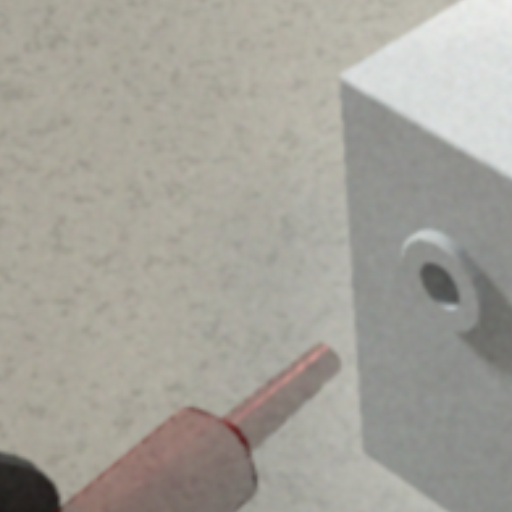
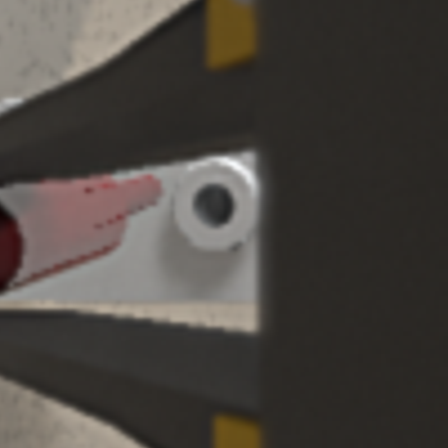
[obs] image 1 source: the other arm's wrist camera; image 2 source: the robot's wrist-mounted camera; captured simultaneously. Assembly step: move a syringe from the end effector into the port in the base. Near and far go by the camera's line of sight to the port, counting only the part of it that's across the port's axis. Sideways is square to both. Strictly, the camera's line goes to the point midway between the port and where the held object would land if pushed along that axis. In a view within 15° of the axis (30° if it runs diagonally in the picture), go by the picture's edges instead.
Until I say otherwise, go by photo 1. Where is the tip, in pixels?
(328, 357)
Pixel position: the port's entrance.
(439, 286)
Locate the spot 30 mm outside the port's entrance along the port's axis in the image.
(259, 414)
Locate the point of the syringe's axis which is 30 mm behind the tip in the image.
(152, 507)
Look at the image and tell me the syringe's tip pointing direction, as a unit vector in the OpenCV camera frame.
[0.58, -0.49, 0.65]
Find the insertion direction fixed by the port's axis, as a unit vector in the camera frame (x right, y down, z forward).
[0.66, -0.46, 0.60]
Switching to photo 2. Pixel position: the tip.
(149, 190)
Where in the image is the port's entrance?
(213, 205)
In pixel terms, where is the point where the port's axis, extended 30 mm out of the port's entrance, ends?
(122, 216)
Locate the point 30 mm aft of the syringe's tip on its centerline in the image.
(45, 223)
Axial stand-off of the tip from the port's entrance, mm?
16.3 mm
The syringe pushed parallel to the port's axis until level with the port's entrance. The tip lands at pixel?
(196, 186)
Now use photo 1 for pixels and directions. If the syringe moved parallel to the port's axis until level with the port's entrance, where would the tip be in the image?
(422, 290)
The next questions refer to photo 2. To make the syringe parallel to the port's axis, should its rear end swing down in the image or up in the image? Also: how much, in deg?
up, 6°
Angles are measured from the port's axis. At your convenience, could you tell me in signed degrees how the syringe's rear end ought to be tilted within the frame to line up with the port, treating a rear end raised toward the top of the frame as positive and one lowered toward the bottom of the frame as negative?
+6°
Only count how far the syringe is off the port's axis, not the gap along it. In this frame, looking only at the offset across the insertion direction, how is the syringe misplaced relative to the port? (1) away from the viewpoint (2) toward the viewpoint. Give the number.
1
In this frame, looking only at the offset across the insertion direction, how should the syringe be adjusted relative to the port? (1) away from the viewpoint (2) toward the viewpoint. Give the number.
2
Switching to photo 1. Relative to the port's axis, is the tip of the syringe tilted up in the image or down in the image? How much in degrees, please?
up, 4°
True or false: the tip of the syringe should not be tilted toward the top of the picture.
True
